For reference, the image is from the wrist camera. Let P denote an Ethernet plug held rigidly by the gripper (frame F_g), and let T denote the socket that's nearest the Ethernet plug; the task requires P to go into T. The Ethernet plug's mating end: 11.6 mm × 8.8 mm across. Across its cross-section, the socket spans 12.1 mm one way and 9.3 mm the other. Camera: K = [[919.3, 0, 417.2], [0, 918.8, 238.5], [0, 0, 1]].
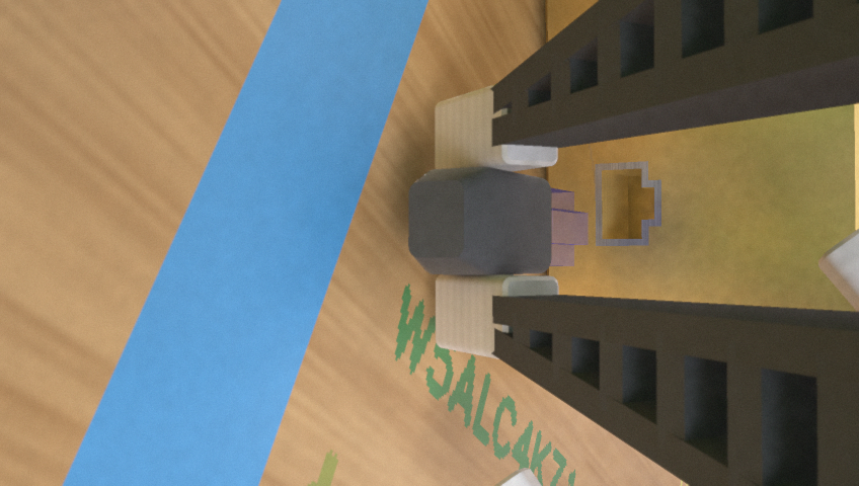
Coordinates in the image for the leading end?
[555, 229]
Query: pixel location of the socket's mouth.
[621, 204]
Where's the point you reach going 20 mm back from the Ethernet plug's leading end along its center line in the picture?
[501, 224]
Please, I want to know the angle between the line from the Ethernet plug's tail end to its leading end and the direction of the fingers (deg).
57
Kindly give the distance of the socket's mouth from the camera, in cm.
16.4 cm
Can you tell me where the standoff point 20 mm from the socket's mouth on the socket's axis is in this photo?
[581, 198]
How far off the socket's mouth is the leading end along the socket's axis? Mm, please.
18.8 mm
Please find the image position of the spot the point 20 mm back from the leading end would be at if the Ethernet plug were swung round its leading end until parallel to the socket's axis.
[501, 226]
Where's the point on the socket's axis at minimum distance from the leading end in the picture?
[583, 199]
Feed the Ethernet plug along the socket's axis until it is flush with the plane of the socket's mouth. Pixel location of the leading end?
[595, 231]
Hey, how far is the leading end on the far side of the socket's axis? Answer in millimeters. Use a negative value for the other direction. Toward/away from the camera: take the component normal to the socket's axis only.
4.2
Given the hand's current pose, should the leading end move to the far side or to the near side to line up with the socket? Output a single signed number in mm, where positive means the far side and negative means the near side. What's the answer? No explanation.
-4.2
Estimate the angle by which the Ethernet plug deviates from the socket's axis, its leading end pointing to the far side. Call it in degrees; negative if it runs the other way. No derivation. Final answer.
0
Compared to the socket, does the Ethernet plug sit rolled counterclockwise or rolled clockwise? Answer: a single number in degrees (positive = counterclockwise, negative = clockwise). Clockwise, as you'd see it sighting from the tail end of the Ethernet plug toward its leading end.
0
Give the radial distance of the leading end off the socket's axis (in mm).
6.7
